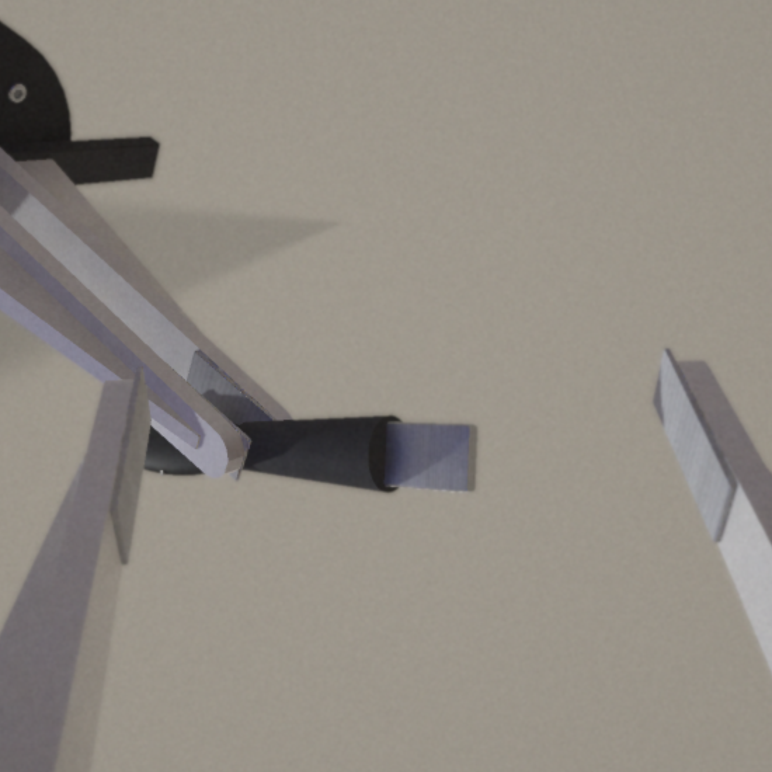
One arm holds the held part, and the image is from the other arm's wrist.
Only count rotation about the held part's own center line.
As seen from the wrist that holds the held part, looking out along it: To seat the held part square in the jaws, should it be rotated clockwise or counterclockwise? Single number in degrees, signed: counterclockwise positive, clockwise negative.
-17

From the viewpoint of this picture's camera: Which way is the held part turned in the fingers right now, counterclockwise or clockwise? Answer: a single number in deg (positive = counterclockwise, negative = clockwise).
-17
